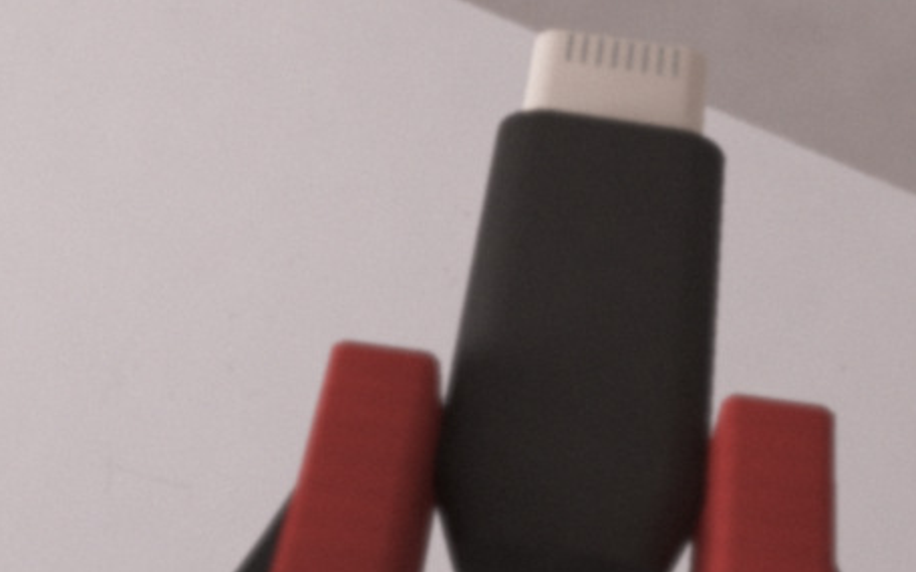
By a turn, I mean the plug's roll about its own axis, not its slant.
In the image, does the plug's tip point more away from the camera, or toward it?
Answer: Away
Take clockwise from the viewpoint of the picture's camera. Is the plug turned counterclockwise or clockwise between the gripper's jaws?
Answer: Clockwise
